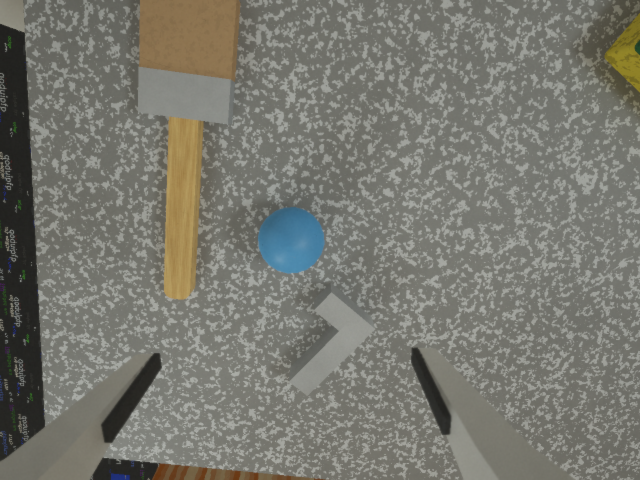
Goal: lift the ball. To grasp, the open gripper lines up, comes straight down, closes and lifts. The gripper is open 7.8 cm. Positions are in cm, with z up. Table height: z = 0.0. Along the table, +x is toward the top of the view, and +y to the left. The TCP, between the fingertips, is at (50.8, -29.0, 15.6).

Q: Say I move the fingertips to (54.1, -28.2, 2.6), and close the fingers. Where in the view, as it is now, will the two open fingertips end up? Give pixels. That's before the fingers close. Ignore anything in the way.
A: (224, 196) and (351, 194)

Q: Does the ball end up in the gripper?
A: No.

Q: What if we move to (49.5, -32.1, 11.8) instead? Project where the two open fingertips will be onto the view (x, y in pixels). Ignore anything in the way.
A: (275, 338) and (462, 334)

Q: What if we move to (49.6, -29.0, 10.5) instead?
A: (207, 321) and (382, 317)

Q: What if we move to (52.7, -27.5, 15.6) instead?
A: (103, 303) and (364, 298)

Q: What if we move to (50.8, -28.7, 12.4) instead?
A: (185, 316) and (384, 312)
